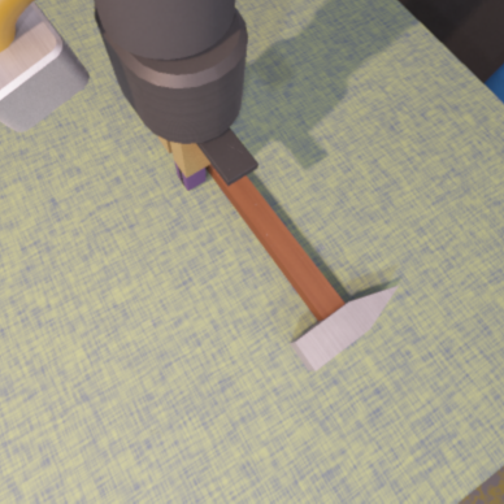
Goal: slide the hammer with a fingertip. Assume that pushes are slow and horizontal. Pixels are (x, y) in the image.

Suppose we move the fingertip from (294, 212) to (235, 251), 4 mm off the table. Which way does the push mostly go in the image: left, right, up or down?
left

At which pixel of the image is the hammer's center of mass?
(328, 312)

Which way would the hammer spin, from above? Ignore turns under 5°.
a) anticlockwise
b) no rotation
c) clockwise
a
